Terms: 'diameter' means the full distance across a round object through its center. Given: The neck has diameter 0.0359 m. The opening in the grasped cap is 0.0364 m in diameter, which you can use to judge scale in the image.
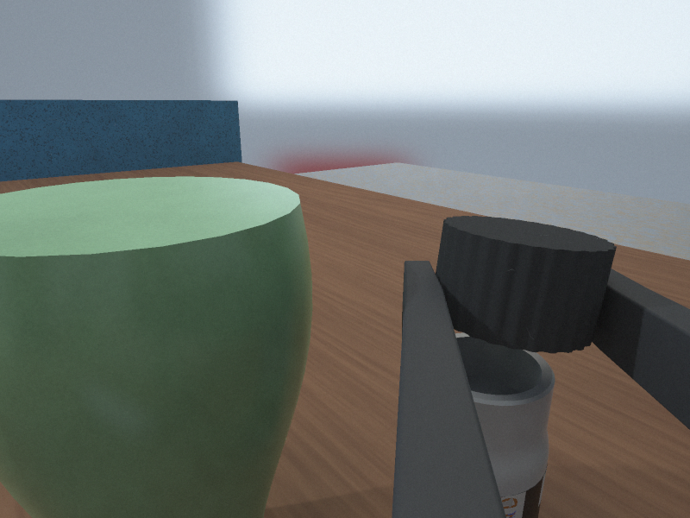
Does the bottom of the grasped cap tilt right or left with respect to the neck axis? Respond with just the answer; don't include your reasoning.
Left
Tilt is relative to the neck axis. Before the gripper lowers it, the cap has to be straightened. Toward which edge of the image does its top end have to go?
Left
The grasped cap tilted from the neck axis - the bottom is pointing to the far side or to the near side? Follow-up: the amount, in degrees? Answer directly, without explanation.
6 degrees to the near side
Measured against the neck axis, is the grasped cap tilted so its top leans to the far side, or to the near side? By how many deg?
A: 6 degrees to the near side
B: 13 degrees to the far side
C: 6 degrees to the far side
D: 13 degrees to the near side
C
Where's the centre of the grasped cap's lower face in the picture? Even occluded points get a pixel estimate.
(507, 318)
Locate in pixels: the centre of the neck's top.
(484, 362)
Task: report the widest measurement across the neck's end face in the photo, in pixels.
132
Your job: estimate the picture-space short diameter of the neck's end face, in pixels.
65
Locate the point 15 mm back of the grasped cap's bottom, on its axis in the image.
(518, 263)
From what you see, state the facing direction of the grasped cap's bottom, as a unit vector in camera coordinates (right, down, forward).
[-0.10, 0.96, 0.25]
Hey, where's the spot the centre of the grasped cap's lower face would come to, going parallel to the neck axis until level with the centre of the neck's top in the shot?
(502, 364)
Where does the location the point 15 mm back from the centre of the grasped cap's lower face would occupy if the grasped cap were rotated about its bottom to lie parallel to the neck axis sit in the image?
(514, 264)
